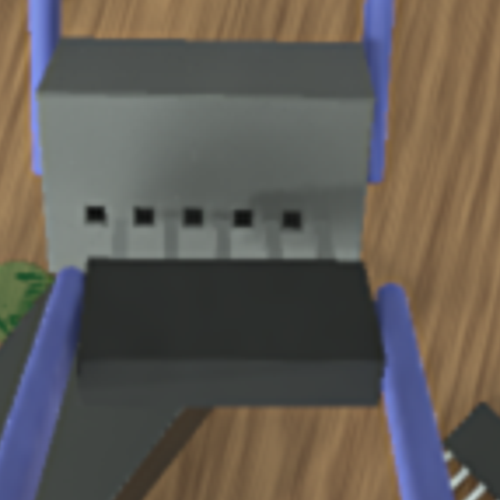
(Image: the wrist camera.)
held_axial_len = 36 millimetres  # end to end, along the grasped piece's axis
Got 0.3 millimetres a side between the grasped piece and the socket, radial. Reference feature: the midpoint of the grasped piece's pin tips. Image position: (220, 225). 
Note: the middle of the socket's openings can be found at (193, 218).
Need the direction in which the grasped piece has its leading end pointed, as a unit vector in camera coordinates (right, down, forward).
[0.00, -0.59, 0.81]

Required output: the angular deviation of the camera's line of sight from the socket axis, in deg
30 degrees

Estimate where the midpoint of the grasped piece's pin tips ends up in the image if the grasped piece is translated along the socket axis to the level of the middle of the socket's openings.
(221, 220)

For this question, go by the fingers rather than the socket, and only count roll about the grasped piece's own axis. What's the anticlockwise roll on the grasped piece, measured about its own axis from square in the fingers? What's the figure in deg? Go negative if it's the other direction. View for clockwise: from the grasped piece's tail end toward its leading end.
0

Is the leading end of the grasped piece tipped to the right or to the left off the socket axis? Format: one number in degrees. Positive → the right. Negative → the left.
-5

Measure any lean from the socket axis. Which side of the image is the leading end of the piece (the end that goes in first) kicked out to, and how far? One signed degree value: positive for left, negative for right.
5°

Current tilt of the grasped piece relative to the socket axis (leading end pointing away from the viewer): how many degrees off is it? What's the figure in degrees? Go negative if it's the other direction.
-6

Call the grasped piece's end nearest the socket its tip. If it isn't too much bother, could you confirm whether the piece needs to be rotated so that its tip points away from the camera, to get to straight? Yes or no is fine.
Yes

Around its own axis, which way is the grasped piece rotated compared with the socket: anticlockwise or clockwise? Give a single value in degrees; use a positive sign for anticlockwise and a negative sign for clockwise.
-1
